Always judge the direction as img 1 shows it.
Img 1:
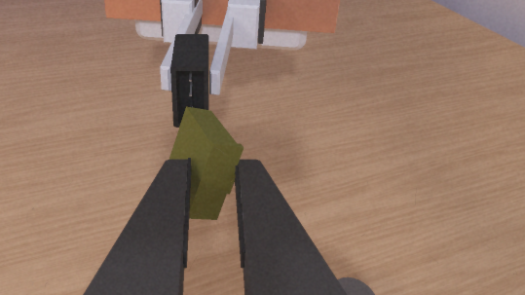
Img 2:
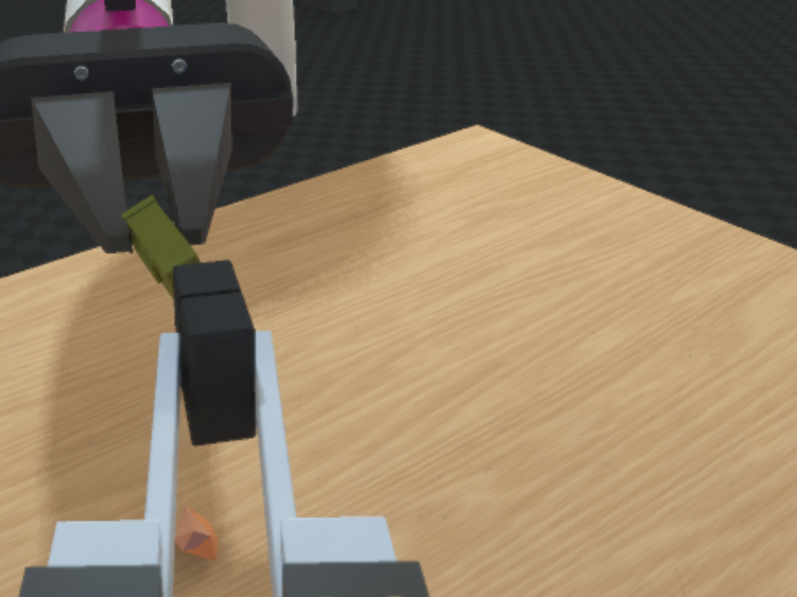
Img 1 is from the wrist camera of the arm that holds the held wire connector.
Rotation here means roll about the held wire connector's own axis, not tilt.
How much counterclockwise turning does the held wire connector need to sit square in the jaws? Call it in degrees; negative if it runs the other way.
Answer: 19
